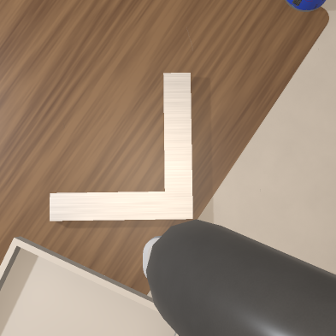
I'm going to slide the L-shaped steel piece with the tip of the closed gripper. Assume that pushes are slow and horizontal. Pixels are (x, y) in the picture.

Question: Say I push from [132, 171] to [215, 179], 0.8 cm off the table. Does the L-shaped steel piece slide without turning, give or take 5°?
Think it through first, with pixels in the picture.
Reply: In the picture, it goes mostly right.
The center of mass is at [147, 172].
The push's line passes through the center of mass.
Pushing right, through the center of mass, slides it with almost no turn.
Answer: Yes.
